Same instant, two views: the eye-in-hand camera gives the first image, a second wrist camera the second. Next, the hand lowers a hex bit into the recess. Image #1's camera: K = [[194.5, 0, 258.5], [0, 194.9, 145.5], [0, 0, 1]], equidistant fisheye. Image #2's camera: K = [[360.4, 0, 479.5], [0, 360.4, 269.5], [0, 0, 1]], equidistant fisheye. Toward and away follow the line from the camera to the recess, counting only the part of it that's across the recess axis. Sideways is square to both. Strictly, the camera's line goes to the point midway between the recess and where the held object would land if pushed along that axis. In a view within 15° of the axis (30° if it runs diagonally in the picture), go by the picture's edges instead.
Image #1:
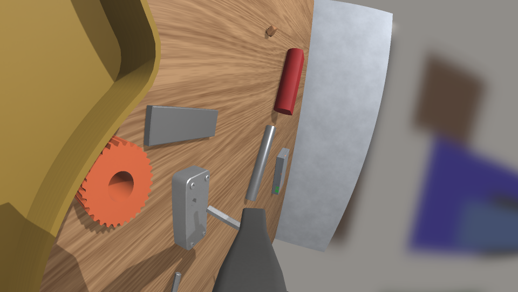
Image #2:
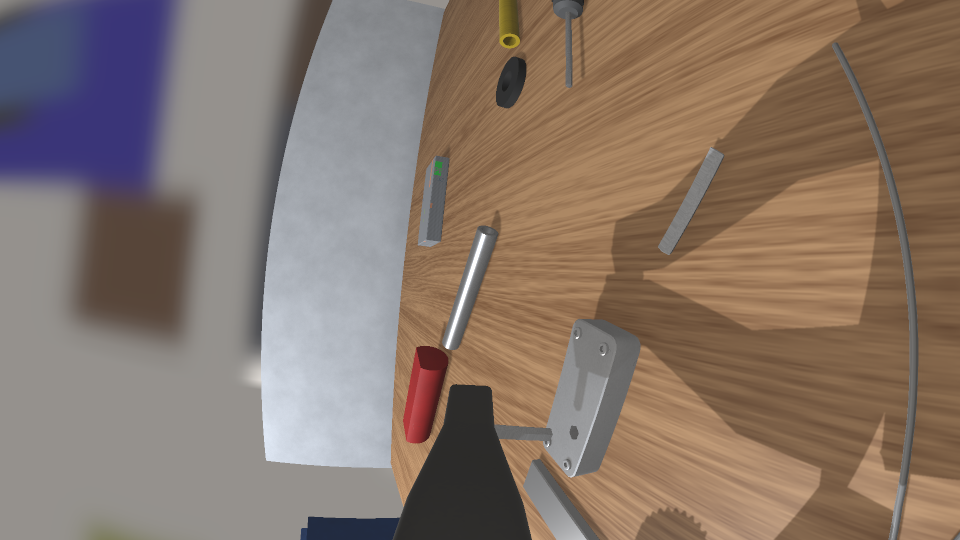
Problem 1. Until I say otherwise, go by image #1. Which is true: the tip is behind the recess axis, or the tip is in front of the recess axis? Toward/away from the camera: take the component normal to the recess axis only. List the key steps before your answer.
Image #1: tip at x=208, y=208, recess at x=193, y=202
Image #2: tip at x=548, y=434, recess at x=573, y=432
Let g be the gap along the axis, d the offset away from image #1's camera, and s the offset downward in image #1
s ≈ 0.0 mm
In image #1 it looks 10.6 mm out along the axis: 0.87 g + 0.5 d = 10.6
In image #2 it looks -0.7 mm across the axis (down is positive): -0.97 d - 0.25 s = -0.7
Solving: g = 11.8 mm, d = 0.7 mm
Final answer: Behind
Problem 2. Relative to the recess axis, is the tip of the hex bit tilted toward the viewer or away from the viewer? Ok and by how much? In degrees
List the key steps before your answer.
If it were straight, the hex bit would be seen about 65° from end-on
It's seen about 70° from end-on
Its tail end leans 70 - 65 = 5° away from the viewer, so its tip points toward the viewer
Final answer: 5 deg toward
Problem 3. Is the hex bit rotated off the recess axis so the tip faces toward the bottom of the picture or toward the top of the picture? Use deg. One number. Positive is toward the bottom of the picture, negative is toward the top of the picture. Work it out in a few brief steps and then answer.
Tip at x=208, y=208
20 mm back along its center line: x=233, y=223
If it were straight, that would be at x=234, y=219
The difference has a component of 4.3 px toward the bottom of the picture
At about 1.52 px/mm, that's 4.3 / 1.52 = 2.8 mm
Its tail end leans asin(2.8 / 20) = 8° that way, so its tip points toward the top of the picture
Final answer: -8
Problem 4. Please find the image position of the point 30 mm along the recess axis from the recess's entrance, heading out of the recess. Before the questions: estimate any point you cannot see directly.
x=231, y=217
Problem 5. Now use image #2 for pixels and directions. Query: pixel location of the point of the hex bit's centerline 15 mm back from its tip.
x=516, y=432
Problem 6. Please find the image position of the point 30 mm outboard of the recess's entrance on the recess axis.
x=506, y=440
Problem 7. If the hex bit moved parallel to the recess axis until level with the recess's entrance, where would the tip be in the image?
x=573, y=431
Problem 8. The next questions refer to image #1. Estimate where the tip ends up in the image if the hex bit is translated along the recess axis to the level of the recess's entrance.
x=194, y=202
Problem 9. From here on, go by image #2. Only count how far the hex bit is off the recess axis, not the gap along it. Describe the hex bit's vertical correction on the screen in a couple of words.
Move it down
